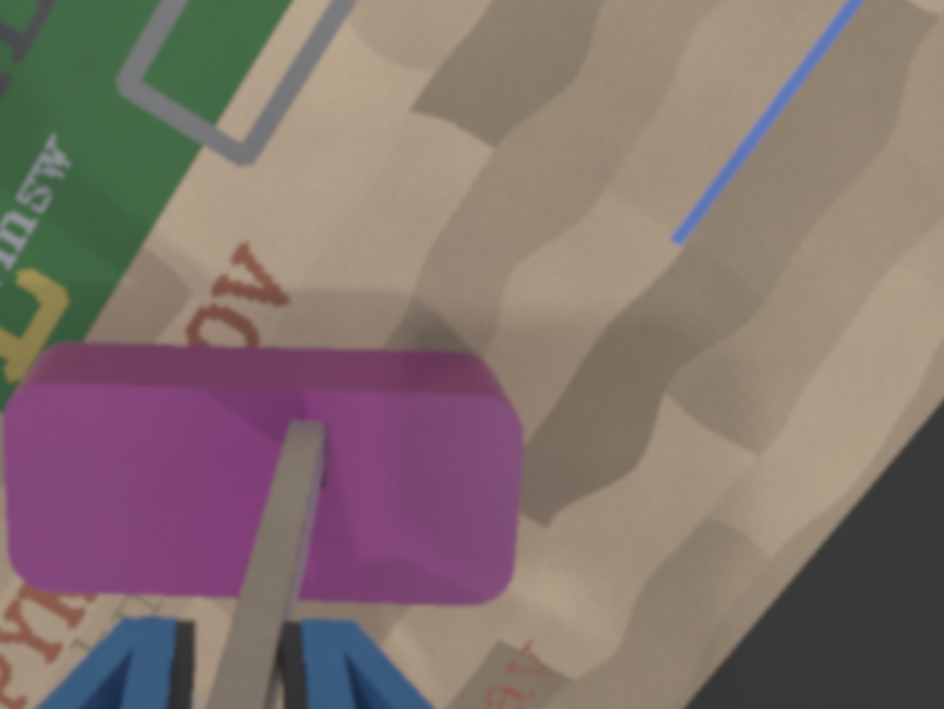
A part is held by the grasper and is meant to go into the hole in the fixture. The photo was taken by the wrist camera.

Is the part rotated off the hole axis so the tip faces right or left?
right
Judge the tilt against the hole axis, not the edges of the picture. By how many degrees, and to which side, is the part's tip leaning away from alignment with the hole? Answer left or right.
7 degrees, right
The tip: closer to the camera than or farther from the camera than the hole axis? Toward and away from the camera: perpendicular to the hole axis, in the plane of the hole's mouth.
closer
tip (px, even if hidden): [307, 443]
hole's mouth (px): [304, 463]
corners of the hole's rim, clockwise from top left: [285, 437], [325, 438], [324, 489], [283, 488]
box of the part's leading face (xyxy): [291, 420, 322, 465]
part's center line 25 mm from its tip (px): [284, 535]
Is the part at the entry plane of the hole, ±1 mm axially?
no
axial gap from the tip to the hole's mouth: 3.3 mm
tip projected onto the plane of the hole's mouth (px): [306, 433]
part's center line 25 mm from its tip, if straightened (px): [312, 536]
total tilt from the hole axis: 7 deg
